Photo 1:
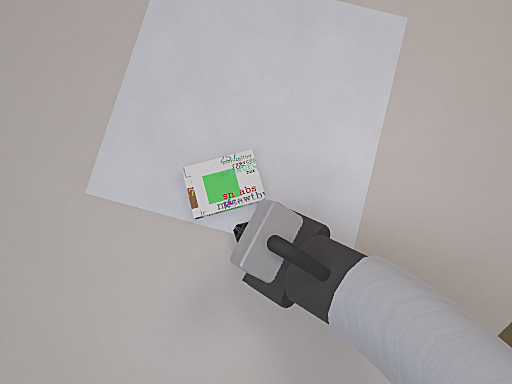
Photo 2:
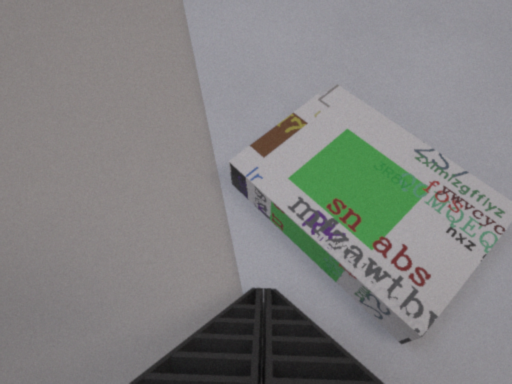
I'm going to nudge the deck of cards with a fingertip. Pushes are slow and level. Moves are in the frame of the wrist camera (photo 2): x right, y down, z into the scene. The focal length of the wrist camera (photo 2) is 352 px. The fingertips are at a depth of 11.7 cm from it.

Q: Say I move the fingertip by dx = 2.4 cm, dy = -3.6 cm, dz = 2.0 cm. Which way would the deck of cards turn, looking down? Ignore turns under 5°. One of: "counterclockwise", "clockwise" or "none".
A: clockwise

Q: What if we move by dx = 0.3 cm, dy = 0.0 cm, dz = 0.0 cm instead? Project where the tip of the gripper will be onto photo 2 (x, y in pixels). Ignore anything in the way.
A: (271, 297)

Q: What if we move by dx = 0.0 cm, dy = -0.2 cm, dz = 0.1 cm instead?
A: (263, 291)

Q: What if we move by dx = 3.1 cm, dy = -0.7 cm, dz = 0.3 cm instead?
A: (352, 274)
